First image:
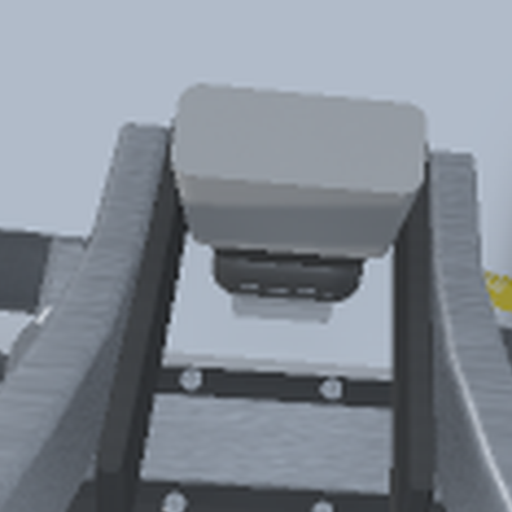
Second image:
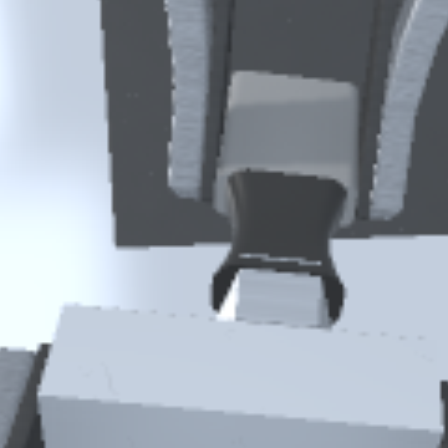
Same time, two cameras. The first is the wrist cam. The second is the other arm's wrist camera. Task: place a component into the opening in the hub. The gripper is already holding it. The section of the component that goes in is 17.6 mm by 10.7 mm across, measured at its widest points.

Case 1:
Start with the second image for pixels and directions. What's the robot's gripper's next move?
It's lined up and straight, so slide it straight in.
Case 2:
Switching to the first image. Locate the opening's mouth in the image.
(285, 275)
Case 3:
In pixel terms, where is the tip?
(287, 268)
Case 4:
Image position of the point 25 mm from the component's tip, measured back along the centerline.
(292, 228)
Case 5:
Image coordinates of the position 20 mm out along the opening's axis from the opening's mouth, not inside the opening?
(288, 245)
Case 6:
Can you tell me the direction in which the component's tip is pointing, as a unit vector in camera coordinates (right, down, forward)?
[-0.13, 0.38, 0.91]
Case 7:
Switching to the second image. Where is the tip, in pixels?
(273, 347)
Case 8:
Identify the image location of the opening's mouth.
(269, 375)
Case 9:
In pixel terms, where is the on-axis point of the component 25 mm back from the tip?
(283, 229)
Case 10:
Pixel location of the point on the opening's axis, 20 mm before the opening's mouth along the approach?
(277, 274)
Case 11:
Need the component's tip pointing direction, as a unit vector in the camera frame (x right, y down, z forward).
[-0.02, 0.72, -0.69]
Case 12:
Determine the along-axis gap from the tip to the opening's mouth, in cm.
0.52
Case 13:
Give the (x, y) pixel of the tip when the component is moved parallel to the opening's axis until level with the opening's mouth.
(271, 375)
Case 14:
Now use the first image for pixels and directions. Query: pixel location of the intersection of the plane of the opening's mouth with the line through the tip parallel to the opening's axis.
(286, 275)
